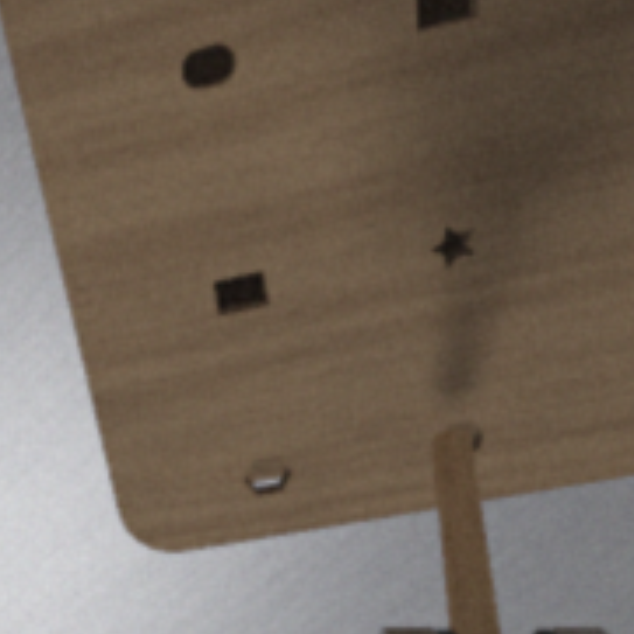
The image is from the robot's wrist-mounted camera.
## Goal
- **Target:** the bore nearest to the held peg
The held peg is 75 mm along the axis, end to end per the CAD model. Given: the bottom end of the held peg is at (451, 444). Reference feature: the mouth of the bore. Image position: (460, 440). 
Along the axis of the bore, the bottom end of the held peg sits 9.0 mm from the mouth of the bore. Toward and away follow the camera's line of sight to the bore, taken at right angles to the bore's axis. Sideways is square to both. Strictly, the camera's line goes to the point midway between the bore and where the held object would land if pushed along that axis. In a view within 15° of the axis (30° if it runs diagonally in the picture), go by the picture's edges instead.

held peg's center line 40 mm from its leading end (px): (471, 607)
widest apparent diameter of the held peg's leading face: 41 px
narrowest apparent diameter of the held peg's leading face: 30 px
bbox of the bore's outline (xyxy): [438, 421, 482, 459]
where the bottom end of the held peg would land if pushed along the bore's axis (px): (435, 420)
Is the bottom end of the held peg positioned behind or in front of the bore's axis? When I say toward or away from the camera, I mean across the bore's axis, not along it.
in front
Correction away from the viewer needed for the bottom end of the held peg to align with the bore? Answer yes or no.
yes
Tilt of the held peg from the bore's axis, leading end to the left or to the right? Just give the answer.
right
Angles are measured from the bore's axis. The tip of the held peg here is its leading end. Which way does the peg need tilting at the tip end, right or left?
Left
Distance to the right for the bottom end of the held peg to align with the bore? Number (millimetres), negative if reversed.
+1.4
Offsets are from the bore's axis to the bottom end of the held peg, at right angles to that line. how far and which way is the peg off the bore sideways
1.4 mm left
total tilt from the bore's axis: 14 degrees
